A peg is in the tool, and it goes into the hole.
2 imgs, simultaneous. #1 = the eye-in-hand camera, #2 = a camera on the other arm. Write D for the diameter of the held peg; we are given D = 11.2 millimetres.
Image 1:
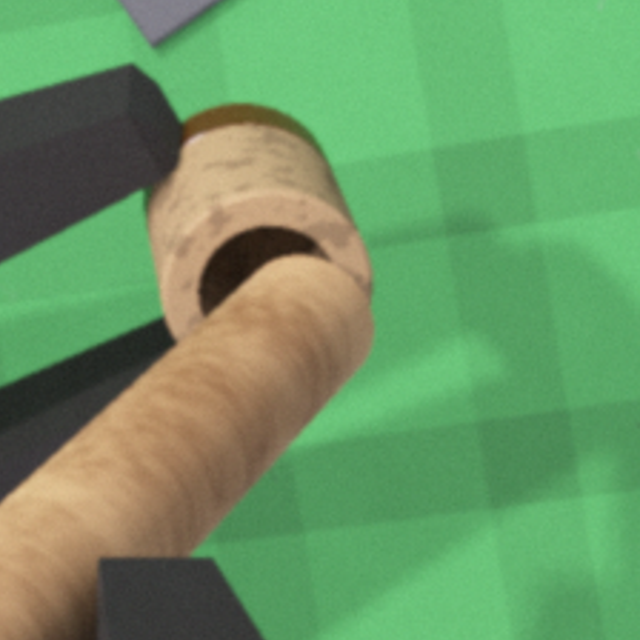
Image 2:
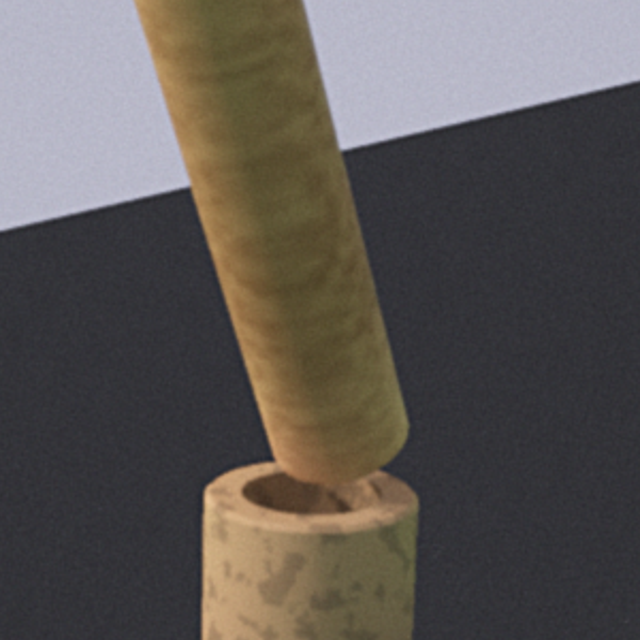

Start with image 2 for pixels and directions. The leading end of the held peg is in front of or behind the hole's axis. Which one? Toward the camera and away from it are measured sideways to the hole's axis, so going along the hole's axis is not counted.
behind
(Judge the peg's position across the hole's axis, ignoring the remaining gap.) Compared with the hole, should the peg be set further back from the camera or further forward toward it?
Further forward
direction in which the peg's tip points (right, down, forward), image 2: [0.21, 0.77, 0.60]
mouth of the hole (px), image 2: (311, 492)
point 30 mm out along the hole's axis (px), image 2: (322, 122)
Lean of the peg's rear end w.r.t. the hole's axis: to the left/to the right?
left
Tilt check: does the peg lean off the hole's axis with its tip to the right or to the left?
right
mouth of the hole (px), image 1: (267, 290)
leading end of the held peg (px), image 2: (343, 445)
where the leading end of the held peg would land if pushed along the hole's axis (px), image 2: (341, 484)
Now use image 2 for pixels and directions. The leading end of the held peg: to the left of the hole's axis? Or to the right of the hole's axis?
right
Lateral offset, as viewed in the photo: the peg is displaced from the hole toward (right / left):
Right
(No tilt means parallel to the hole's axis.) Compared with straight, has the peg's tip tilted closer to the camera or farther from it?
Farther from the camera.
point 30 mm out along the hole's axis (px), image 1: (317, 449)
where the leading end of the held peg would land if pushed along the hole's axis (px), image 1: (305, 302)
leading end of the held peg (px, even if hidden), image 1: (310, 318)
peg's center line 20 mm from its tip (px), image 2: (287, 247)
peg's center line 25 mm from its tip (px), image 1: (195, 432)
